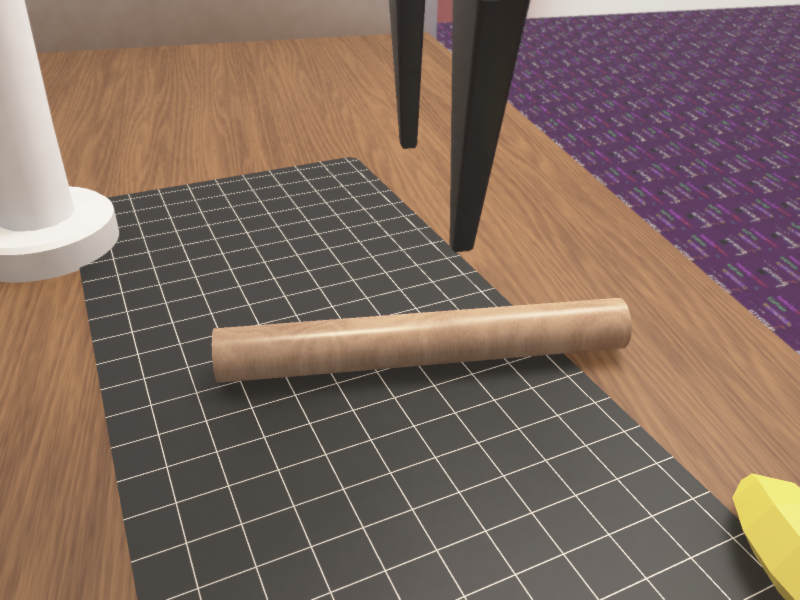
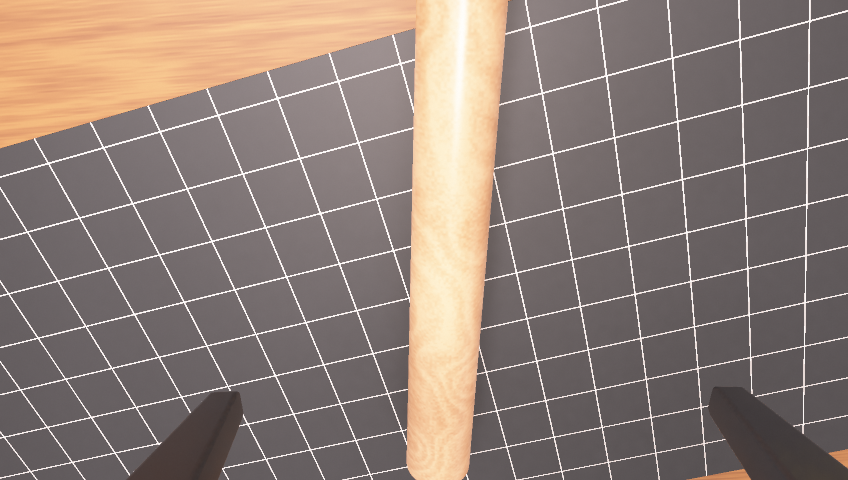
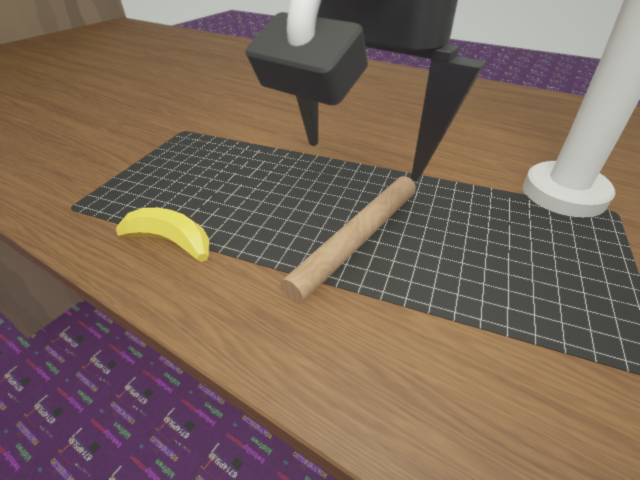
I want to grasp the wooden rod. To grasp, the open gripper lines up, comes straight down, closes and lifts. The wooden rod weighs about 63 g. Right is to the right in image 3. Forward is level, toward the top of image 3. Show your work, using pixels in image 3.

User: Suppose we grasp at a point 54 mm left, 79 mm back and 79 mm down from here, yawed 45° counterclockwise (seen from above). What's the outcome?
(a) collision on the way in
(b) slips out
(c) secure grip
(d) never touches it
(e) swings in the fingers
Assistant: Open fingertips: (242, 297) and (355, 282)
Their height above the table: 14 mm
Way in: clear.
The fingers overlap it by 12 mm from their tips.
They meet a corner or a slope.
That's too steep for friction to hold.
Answer: b
